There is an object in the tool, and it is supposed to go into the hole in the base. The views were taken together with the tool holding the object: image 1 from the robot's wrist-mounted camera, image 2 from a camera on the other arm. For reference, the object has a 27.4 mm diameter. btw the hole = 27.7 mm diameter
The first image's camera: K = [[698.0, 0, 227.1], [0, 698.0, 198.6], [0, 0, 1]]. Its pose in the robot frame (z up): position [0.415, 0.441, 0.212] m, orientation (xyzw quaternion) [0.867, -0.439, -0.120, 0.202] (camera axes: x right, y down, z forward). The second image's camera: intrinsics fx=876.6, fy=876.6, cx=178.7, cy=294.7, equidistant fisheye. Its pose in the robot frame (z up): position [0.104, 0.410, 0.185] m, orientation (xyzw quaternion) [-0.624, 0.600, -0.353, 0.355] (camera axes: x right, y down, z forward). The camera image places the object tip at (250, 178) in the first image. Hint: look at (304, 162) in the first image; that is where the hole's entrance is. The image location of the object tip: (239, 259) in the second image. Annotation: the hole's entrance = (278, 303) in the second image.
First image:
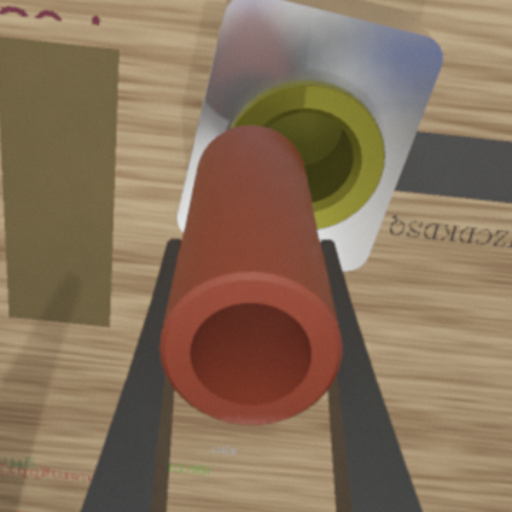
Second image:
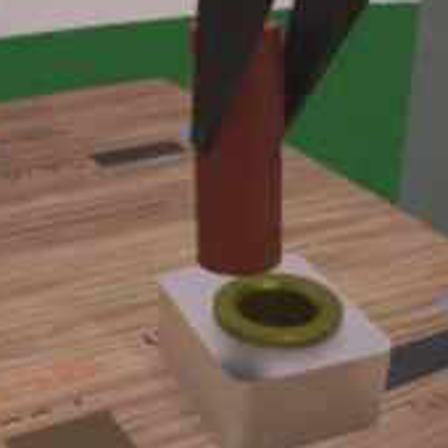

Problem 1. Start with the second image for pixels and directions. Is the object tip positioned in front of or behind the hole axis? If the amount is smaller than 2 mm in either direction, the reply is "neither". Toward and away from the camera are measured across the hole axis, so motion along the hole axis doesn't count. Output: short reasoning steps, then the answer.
The second image: leading end at (239, 259), hole at (278, 303)
The first image: leading end at (250, 178), hole at (304, 162)
Let g be the gap along the axis, d the offset away from the second image's camera, and s the offset to the right in the second image
s ≈ -14.0 mm
In the second image it looks 13.1 mm out along the axis: 0.86 g + 0.5 d + 0.01 s = 13.1
In the first image it looks 1.6 mm out along the axis: 0.41 g - 0.56 d + 0.71 s = 1.6
Solving: g = 19.2 mm, d = -6.5 mm
Final answer: In front
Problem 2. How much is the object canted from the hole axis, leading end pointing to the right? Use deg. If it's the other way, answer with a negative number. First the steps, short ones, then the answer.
Leading end at (239, 259)
50 mm back along its center line: (237, 107)
If it were straight, that would be at (246, 111)
The difference has a component of 9.2 px to the left
At about 3.33 px/mm, that's 9.2 / 3.33 = 2.8 mm
Its back end leans asin(2.8 / 50) = 3° that way, so its leading end points to the right
Final answer: +3
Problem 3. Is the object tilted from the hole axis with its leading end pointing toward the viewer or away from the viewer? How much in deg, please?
4° toward
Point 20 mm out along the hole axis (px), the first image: (309, 195)
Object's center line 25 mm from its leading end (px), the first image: (250, 218)
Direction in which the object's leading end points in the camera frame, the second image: [0.04, 0.90, 0.44]
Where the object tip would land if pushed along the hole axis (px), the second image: (236, 310)
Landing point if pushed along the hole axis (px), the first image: (250, 148)
